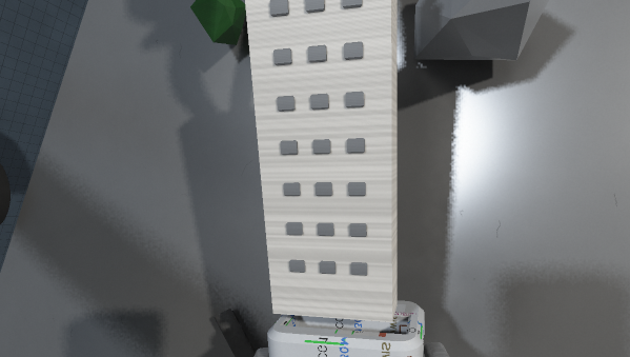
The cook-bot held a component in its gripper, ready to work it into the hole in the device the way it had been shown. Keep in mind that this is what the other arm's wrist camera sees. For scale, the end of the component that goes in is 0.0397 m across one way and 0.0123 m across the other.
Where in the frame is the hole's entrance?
[347, 319]
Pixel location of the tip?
[335, 309]
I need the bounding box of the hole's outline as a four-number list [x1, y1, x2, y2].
[283, 307, 408, 332]
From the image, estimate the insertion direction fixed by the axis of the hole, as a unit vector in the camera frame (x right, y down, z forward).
[0.03, 0.97, 0.25]
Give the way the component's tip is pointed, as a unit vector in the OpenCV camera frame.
[0.03, 0.97, 0.26]
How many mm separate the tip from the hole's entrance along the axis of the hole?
4.8 mm
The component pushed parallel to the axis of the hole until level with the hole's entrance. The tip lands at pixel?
[336, 323]
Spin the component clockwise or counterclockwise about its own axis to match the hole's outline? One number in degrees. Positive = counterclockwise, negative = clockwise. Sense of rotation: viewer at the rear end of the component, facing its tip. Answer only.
1
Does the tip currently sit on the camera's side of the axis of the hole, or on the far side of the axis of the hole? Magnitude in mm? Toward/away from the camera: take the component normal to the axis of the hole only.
Camera's side, 2.5 mm
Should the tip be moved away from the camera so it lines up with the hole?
Yes
